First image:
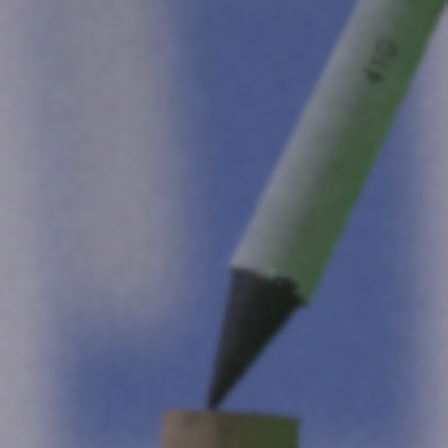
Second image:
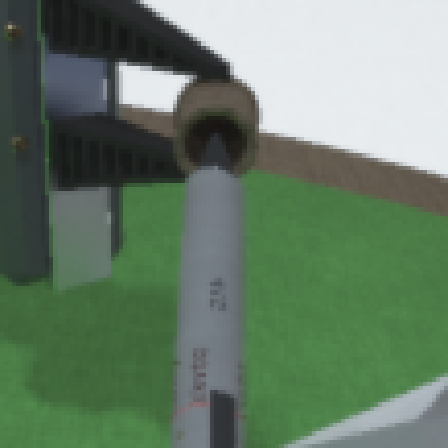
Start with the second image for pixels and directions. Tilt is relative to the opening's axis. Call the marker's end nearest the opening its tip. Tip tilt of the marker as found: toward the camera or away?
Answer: As found, the tip is tilted 22° toward the camera.
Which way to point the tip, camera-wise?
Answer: Away from the camera.
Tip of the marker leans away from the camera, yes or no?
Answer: No
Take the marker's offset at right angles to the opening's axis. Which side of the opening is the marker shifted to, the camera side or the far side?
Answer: The camera side, 3 mm.
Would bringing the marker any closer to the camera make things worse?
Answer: Yes
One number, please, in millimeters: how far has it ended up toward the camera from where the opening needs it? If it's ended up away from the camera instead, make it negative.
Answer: +3 mm
